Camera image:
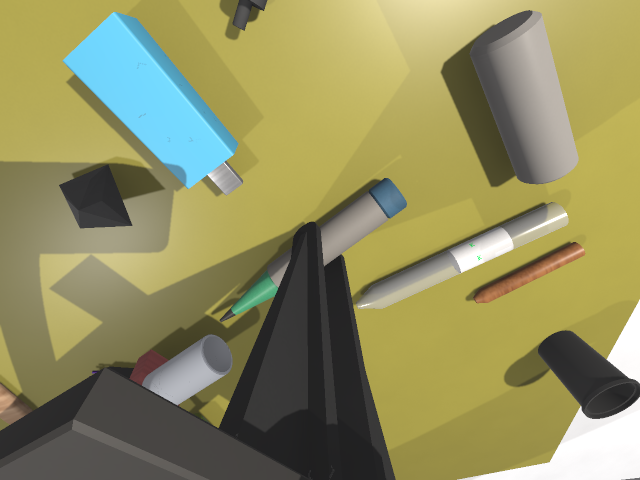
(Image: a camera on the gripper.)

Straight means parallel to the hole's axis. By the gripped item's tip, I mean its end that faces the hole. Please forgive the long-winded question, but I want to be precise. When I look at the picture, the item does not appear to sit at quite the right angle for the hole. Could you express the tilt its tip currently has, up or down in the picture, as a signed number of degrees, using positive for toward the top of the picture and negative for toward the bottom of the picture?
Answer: -2°
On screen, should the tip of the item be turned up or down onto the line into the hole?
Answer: up
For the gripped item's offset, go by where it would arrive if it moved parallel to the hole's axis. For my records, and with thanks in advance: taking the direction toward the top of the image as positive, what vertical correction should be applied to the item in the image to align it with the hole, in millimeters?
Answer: -12 mm
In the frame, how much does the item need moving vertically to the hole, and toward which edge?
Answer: 12 mm, toward the bottom edge
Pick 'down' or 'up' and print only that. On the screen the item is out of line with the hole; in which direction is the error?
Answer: up
